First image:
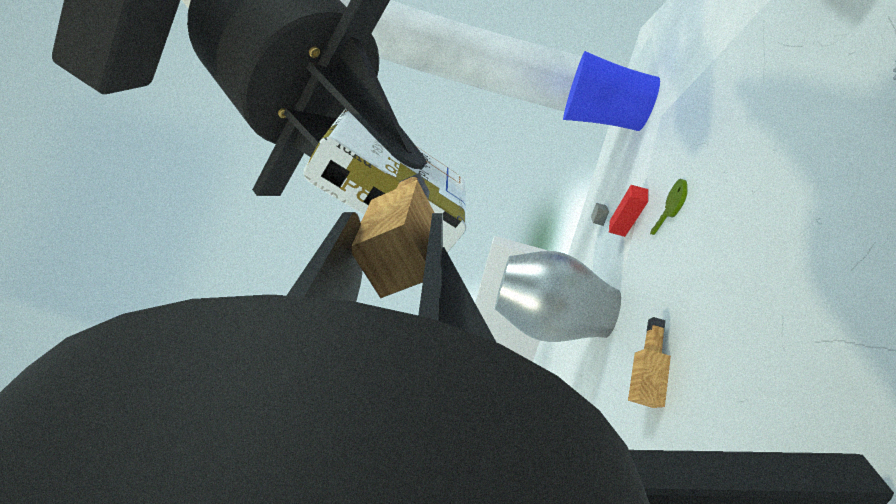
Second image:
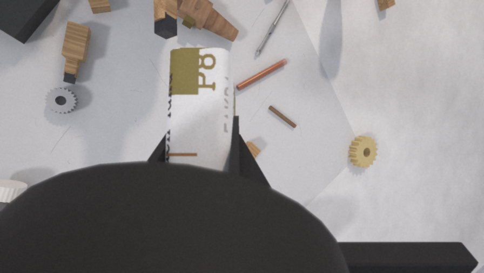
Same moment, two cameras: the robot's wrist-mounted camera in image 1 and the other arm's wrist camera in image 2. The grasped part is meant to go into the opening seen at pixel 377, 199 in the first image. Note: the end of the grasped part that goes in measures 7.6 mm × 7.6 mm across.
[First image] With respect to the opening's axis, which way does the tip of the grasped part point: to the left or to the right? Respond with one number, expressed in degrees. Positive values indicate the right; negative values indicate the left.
2
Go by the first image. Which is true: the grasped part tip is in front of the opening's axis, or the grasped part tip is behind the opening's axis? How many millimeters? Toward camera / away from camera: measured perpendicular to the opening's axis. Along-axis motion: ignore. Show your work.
The first image: tip at (414, 186), opening at (377, 199)
The second image: tip at (165, 34), opening at (213, 78)
Let g be the gap along the axis, d the offset away from the first image's camera, and s the offset to the right in the first image
s ≈ 11.9 mm
In the first image it looks -8.5 mm out along the axis: 0.46 g + 0.89 d - 0.06 s = -8.5
In the second image it looks 20.1 mm out along the axis: 0.94 g - 0.07 d - 0.34 s = 20.1
Solving: g = 24.1 mm, d = -21.2 mm
Final answer: in front, 21.2 mm
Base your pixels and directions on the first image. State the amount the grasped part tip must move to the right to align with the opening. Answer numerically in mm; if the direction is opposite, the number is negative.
-11.9
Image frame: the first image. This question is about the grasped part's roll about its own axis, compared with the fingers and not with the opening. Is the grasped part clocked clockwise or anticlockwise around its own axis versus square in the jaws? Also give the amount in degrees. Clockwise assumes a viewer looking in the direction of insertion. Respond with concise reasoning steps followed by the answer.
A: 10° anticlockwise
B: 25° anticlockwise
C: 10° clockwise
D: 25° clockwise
Across its tip, its midline runs from (405, 190) to (424, 182)
Square in the fingers, that would run from (403, 186) to (426, 186)
So it's rolled about 25° anticlockwise
Final answer: B
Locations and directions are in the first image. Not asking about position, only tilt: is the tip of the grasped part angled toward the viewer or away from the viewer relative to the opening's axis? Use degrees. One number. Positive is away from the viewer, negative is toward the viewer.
3
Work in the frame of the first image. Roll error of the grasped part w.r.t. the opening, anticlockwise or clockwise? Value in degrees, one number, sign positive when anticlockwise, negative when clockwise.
-30
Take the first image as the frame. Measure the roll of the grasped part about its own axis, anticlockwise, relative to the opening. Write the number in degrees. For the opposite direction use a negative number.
-30
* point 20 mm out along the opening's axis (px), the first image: (369, 223)
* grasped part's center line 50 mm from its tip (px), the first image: (392, 259)
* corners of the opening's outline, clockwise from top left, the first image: (373, 186), (392, 197), (381, 213), (362, 202)
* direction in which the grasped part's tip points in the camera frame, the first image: [0.04, -0.48, 0.88]
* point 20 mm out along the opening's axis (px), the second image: (213, 38)
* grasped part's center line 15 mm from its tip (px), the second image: (165, 5)
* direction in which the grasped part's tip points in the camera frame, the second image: [0.04, 1.00, -0.07]
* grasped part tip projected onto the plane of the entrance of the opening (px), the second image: (163, 82)
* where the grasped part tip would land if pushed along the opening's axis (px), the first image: (419, 160)
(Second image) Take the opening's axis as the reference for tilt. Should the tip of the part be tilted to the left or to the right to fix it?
The tip should be tilted to the left.
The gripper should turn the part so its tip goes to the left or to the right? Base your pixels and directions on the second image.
So the tip goes to the left.
